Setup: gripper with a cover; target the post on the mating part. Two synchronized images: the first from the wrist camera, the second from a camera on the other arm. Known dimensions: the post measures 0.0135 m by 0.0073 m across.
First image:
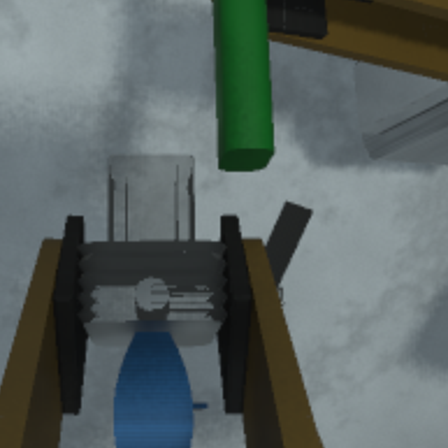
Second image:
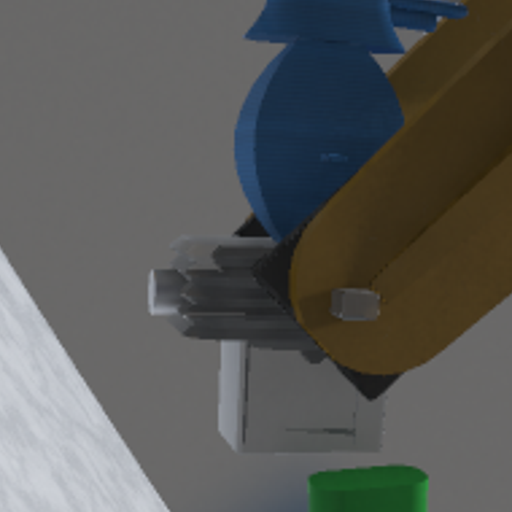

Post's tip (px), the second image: (368, 477)
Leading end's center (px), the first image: (151, 173)
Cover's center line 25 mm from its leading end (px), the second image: (311, 238)
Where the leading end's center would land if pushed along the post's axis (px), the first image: (151, 168)
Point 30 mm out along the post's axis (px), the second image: (370, 206)
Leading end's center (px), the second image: (298, 441)
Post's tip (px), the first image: (245, 160)
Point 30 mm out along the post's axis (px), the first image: (251, 367)
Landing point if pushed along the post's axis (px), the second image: (298, 447)
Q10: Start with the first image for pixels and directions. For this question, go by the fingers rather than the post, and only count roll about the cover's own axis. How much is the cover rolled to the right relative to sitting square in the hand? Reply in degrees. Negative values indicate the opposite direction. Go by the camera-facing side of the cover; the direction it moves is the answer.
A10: 0.0
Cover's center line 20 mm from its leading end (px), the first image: (152, 305)
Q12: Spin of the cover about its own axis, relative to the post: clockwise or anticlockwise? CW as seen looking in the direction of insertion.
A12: Anticlockwise
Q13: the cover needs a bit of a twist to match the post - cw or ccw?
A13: cw
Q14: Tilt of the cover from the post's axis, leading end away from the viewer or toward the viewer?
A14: Away
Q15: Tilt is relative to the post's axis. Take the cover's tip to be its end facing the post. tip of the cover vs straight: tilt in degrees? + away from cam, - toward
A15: +4.3°
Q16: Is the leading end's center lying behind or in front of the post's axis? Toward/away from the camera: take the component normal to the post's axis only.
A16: Behind
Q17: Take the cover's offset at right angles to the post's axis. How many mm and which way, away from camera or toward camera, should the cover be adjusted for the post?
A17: 3 mm toward the camera.
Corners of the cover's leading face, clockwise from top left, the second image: (216, 430), (351, 428), (383, 453), (237, 456)
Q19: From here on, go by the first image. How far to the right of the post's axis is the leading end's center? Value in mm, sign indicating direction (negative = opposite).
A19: -14
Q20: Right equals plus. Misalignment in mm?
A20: -14 mm
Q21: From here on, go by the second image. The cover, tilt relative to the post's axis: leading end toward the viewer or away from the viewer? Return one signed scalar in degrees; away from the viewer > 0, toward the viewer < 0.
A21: -1.0
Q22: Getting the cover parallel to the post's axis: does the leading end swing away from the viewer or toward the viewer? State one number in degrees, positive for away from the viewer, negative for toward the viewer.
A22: 1.0
